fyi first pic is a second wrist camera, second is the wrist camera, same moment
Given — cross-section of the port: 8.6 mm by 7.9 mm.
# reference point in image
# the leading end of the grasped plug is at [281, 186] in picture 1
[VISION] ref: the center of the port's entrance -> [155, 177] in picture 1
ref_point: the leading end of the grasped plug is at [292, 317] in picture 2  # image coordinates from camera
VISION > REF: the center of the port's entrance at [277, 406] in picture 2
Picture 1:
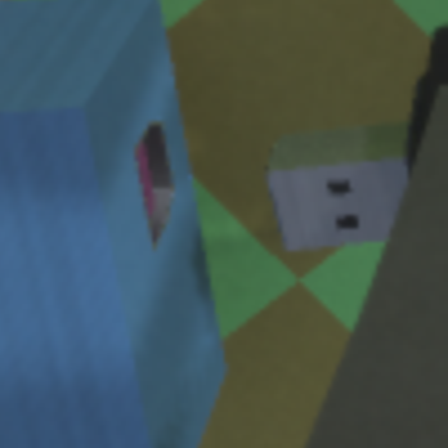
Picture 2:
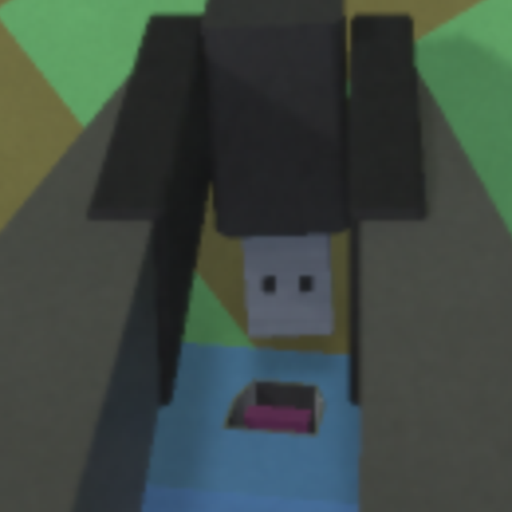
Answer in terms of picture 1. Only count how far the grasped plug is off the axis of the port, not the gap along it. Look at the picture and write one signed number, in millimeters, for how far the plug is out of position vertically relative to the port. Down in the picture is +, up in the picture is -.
+1 mm

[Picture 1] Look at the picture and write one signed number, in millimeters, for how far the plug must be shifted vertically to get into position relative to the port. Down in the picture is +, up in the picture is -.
-1 mm

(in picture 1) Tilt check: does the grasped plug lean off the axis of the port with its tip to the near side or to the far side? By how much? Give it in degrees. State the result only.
far side, 1°

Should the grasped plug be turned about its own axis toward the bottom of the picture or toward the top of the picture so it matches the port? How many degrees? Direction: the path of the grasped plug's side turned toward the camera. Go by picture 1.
up, 8°

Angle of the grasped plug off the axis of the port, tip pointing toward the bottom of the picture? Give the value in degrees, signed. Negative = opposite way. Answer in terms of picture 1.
2

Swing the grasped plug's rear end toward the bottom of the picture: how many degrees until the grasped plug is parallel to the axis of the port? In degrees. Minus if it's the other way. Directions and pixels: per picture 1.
2

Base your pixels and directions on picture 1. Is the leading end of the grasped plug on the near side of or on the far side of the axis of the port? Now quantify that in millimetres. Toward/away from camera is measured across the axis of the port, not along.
far side, 1 mm
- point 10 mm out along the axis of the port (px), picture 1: [274, 169]
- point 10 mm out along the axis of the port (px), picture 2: [275, 318]
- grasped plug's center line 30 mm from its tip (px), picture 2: [276, 29]
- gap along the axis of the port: 10 mm
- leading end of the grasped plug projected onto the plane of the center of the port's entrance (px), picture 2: [293, 408]
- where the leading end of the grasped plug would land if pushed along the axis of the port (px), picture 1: [159, 194]
